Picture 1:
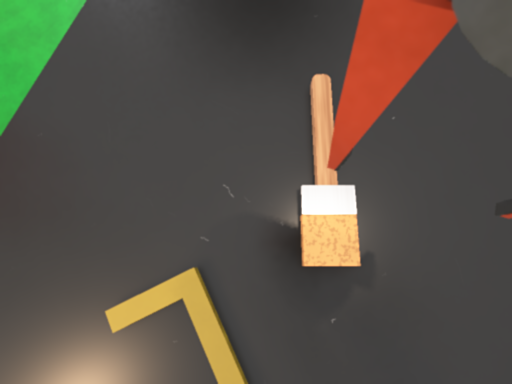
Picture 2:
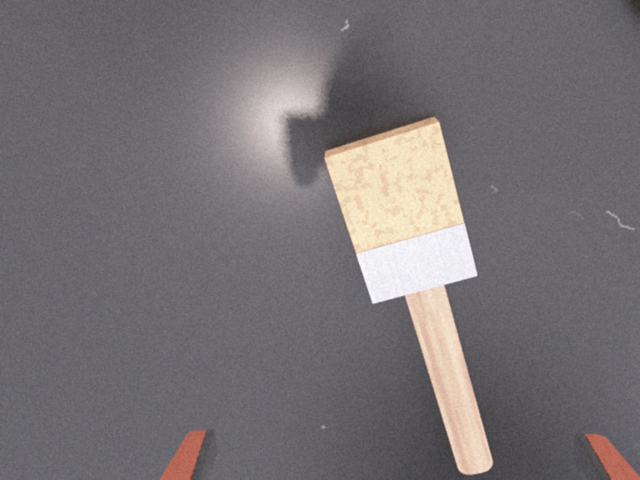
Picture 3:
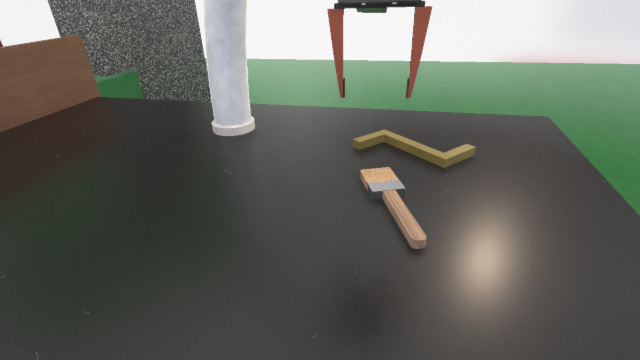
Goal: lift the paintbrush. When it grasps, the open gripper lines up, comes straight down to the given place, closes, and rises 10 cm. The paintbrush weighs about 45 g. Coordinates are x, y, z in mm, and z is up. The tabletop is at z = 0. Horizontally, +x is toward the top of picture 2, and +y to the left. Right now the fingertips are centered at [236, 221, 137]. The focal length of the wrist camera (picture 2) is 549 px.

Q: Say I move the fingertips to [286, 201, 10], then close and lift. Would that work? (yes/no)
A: no

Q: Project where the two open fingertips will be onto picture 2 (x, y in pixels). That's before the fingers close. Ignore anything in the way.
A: [323, 119] and [524, 115]

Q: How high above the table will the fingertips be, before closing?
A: 10 mm
